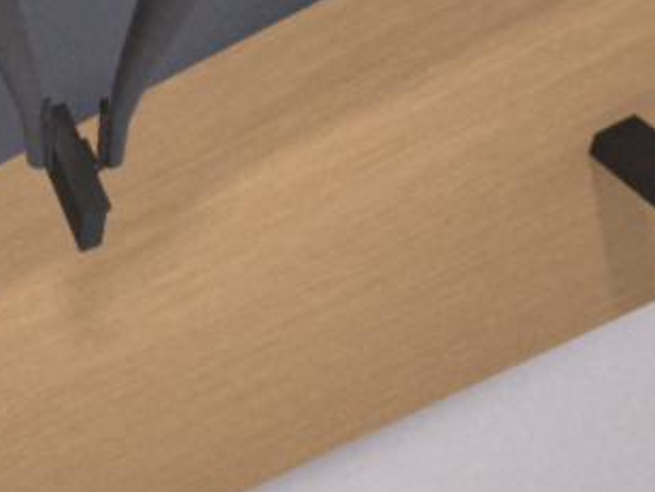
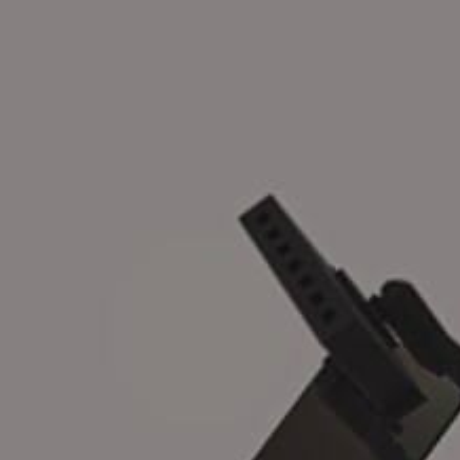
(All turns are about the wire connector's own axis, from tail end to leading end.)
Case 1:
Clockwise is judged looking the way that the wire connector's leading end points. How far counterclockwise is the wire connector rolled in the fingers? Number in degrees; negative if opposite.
21
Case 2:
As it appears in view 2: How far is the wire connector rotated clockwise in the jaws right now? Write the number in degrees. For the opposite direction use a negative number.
21
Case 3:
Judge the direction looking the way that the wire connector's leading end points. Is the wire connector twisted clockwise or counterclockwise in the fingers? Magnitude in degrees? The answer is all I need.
21° counterclockwise
